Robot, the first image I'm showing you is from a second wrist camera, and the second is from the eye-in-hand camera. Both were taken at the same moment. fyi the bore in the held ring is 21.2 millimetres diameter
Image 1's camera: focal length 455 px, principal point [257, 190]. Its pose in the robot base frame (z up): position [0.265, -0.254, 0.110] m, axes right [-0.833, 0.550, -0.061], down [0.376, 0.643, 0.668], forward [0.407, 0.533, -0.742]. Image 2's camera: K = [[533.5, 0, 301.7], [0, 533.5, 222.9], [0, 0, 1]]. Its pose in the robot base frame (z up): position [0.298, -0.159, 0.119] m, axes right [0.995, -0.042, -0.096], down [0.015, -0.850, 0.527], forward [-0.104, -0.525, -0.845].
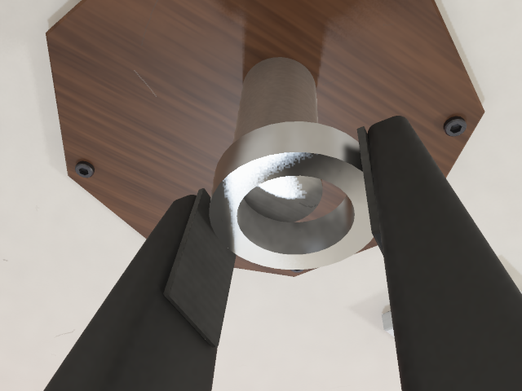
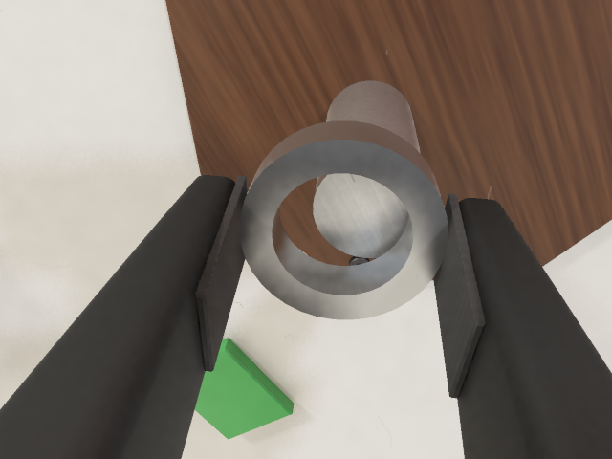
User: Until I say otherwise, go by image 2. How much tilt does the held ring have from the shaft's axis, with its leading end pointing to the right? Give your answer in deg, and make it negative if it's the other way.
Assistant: -0.1
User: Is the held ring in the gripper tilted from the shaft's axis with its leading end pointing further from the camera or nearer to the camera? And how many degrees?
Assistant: Further, 2.9°
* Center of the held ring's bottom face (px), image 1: [294, 186]
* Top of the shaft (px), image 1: [273, 191]
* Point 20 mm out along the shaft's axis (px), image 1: [269, 271]
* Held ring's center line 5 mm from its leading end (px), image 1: [294, 204]
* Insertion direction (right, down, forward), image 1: [0.06, -0.67, 0.74]
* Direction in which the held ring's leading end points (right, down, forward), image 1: [0.03, -0.70, 0.71]
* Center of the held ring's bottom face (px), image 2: [343, 211]
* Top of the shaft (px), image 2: [371, 210]
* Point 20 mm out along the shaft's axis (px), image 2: [373, 286]
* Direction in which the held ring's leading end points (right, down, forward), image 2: [0.10, -0.48, 0.87]
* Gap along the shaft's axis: 1 mm
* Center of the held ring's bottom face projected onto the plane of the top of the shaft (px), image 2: [343, 209]
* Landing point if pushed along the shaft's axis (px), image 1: [294, 183]
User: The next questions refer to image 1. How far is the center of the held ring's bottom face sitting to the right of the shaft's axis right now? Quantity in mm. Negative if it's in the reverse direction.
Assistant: 4
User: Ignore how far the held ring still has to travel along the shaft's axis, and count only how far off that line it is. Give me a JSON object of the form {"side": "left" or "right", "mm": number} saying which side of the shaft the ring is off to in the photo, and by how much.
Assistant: {"side": "right", "mm": 4}
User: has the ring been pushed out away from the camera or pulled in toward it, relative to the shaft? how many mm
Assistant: pulled in toward the camera, 2 mm
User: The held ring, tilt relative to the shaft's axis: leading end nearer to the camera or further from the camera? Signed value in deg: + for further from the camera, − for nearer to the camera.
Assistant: -2.5
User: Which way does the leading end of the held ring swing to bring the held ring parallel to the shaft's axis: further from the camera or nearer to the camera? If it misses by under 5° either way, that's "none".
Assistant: none
